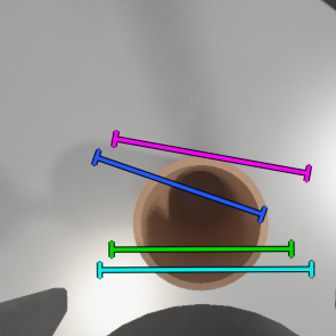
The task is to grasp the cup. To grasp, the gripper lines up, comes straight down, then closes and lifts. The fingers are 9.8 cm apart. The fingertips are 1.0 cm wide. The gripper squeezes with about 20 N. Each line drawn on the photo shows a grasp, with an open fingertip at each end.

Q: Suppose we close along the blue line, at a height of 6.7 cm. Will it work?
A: Yes
